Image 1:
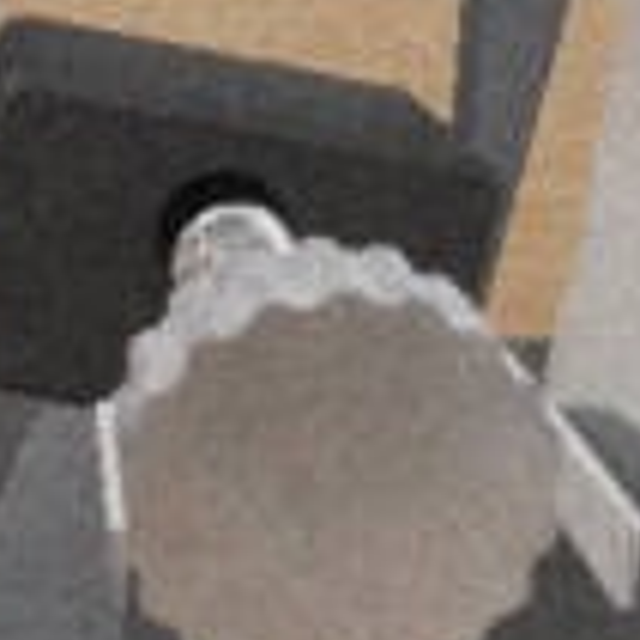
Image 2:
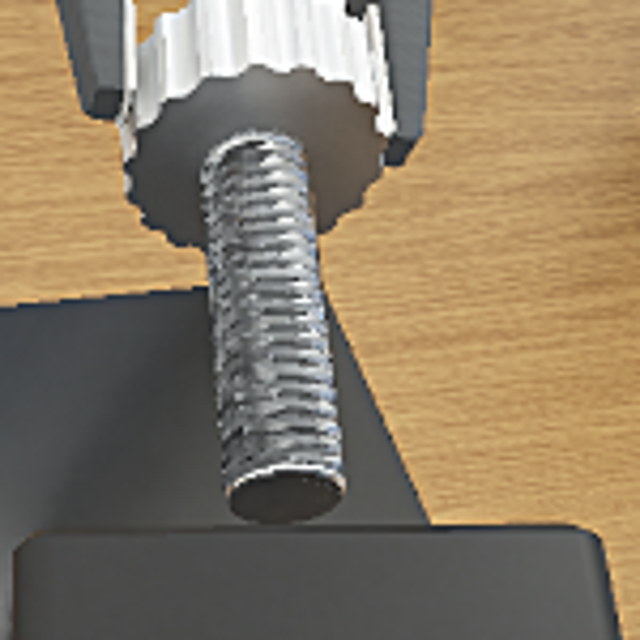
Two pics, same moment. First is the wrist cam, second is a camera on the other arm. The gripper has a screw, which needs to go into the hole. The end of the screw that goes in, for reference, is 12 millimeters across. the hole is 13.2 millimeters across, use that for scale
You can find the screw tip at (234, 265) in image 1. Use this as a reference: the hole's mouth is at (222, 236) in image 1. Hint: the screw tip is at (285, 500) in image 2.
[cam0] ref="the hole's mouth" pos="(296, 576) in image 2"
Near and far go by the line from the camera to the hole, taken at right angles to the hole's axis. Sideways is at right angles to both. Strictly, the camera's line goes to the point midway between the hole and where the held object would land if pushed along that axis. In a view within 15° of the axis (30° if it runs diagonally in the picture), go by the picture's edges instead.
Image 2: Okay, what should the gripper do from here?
It's lined up and straight, so guide it straight in.
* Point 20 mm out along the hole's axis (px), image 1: (248, 301)
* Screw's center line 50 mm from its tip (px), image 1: (334, 493)
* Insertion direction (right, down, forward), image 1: [0.00, -0.33, 0.94]
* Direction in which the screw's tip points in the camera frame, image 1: [-0.01, -0.33, 0.94]
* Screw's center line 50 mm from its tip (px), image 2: (247, 102)
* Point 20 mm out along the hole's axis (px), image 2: (279, 393)
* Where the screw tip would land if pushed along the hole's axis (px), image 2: (292, 577)
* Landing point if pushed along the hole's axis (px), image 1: (224, 240)
